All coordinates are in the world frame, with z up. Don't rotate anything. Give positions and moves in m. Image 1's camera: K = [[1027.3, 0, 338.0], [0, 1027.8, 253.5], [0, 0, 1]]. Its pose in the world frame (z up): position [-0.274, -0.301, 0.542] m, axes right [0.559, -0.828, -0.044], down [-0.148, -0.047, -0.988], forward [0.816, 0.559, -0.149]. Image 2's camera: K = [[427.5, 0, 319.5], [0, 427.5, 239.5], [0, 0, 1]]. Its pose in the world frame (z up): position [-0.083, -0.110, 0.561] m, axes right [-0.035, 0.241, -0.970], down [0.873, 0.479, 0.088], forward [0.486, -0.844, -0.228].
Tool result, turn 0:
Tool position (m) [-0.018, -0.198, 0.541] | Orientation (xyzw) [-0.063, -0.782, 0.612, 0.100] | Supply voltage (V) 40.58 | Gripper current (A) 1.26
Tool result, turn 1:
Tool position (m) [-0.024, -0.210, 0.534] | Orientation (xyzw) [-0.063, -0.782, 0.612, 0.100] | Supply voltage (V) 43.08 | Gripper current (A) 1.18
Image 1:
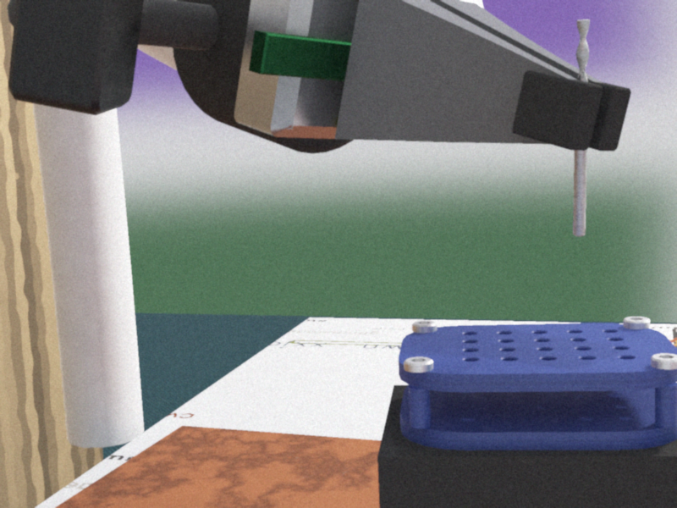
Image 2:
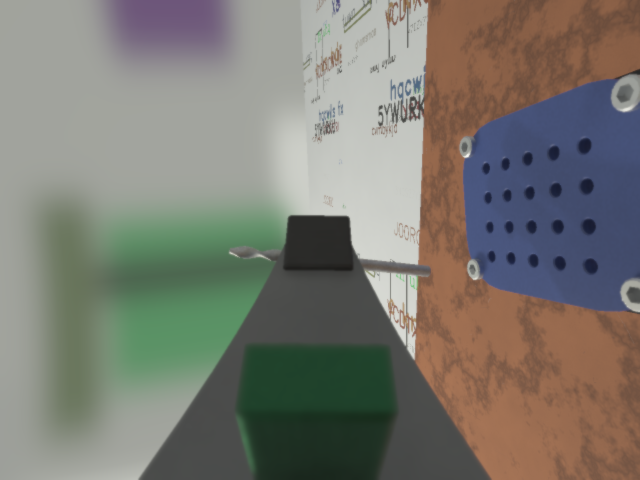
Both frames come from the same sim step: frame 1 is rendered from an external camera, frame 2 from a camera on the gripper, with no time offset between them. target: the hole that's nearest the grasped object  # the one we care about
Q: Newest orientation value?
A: [-0.063, -0.782, 0.612, 0.100]
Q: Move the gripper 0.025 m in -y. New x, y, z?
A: [-0.024, -0.235, 0.534]
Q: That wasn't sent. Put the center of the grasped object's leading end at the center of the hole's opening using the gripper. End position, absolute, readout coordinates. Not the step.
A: [-0.026, -0.209, 0.508]
